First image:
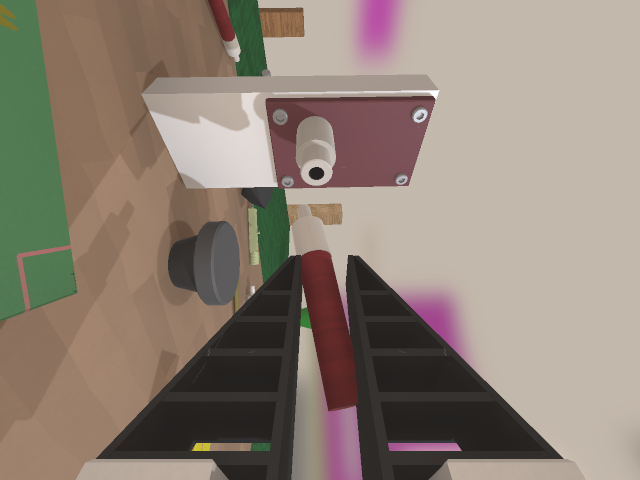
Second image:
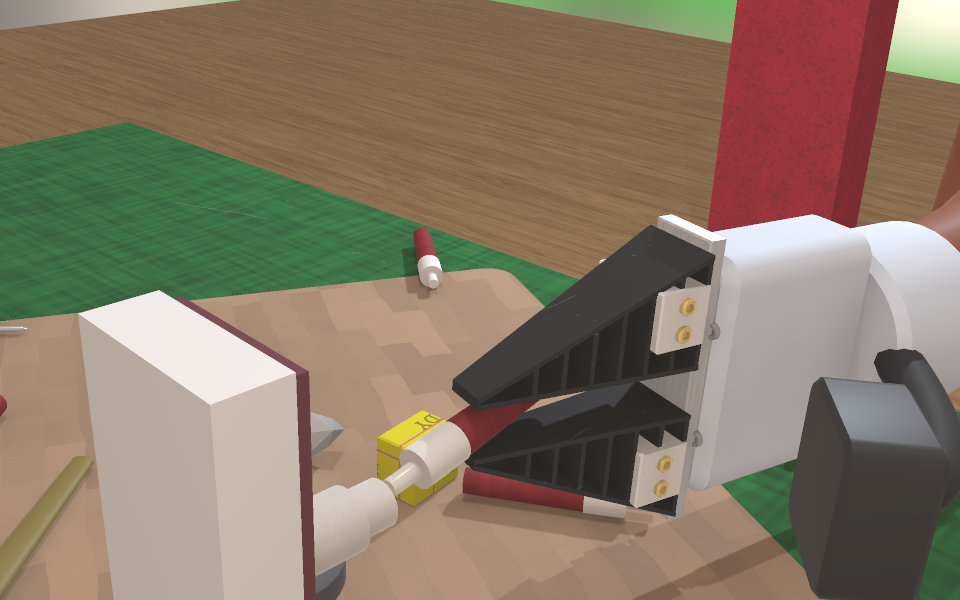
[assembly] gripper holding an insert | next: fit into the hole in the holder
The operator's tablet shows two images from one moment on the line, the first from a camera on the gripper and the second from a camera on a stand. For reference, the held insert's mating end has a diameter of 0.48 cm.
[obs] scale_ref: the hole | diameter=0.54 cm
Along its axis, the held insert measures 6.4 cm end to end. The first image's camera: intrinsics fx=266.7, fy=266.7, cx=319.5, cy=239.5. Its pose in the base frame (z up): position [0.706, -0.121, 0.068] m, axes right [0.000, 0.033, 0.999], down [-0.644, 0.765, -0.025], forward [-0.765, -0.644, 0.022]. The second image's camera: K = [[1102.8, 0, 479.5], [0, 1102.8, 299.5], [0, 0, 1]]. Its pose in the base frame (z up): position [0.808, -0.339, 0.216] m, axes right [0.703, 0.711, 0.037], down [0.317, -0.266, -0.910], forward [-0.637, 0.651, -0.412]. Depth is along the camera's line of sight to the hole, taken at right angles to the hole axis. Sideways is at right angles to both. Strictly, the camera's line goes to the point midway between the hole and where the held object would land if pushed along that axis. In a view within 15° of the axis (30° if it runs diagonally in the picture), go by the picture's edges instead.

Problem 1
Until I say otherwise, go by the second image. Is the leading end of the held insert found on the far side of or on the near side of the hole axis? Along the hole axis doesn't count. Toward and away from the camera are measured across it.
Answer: far side

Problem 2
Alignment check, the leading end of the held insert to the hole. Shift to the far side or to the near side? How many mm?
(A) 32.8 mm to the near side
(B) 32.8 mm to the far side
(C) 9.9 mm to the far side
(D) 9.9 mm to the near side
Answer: D

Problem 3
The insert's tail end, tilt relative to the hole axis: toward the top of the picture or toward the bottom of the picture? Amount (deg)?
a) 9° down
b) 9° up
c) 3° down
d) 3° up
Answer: b

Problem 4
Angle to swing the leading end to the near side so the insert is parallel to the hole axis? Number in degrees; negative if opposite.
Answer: +4

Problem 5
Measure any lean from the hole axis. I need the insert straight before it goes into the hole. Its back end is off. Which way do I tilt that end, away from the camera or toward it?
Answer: Away from the camera.
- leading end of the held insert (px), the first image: [303, 208]
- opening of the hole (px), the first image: [316, 173]
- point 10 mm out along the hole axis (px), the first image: [317, 191]
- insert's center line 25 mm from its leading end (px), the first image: [315, 265]
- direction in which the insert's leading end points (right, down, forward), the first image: [-0.19, -0.78, 0.59]
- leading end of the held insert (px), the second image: [389, 488]
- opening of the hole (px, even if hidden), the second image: [382, 501]
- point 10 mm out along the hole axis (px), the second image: [415, 485]
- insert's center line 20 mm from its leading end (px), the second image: [446, 446]
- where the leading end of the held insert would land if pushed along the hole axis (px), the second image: [358, 503]
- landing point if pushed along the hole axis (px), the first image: [303, 192]

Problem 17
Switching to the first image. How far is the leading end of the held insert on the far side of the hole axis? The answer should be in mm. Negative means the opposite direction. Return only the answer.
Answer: +8.8
